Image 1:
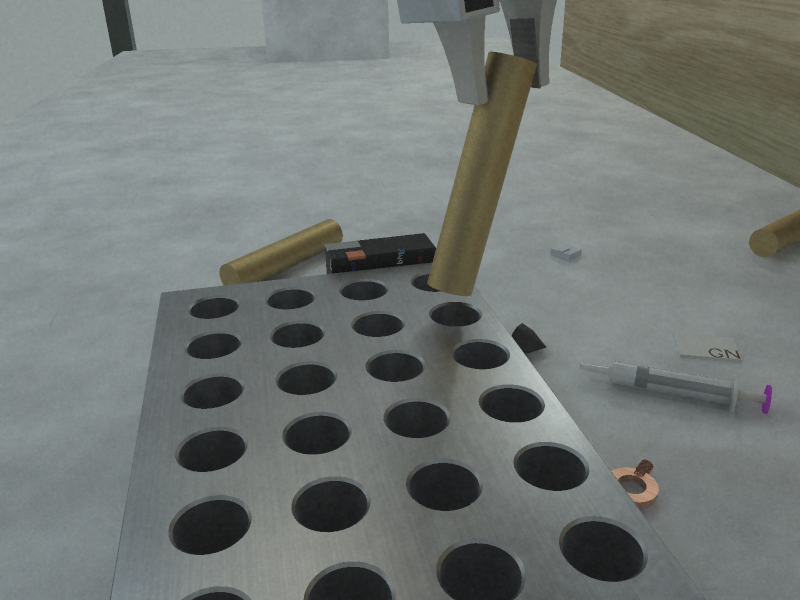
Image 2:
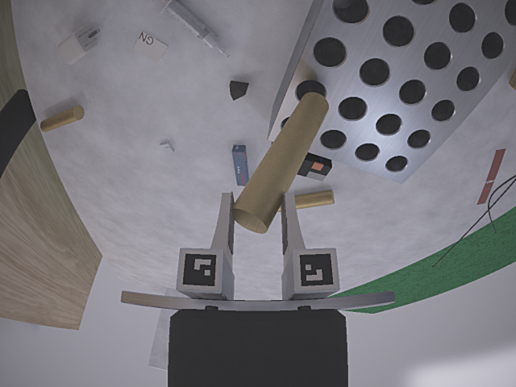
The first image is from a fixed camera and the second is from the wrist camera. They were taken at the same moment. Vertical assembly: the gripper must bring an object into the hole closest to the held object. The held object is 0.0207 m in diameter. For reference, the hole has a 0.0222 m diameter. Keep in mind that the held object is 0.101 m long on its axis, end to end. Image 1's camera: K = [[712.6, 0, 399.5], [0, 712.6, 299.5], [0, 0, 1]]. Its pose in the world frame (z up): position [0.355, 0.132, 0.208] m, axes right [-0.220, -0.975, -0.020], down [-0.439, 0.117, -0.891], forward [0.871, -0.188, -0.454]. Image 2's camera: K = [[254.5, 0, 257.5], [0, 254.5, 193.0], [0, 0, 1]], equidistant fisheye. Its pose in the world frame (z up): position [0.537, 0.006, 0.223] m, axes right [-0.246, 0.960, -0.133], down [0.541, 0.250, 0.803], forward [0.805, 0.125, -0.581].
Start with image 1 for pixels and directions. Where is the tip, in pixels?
[449, 288]
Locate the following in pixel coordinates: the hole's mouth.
[455, 313]
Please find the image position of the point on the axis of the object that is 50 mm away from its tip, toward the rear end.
[479, 178]
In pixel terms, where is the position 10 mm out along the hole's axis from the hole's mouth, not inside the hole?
[455, 294]
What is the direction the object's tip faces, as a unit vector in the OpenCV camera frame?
[-0.24, 0.94, 0.25]
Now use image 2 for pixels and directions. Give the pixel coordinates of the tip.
[315, 104]
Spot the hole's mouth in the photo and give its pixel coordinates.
[310, 93]
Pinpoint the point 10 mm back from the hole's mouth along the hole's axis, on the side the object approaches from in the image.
[311, 100]
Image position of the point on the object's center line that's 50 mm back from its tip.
[288, 150]
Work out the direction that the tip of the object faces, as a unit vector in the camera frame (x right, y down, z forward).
[0.45, -0.76, 0.47]
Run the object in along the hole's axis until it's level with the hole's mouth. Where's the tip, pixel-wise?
[314, 94]
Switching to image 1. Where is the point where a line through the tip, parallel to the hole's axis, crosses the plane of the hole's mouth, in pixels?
[449, 314]
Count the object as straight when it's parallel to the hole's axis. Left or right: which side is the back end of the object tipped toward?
Right
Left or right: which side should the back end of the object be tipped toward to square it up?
Left
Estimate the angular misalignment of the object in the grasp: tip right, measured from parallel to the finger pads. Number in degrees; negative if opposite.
-27
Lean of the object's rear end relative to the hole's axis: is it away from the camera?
Yes
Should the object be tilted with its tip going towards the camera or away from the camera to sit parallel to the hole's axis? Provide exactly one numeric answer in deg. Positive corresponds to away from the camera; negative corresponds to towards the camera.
13
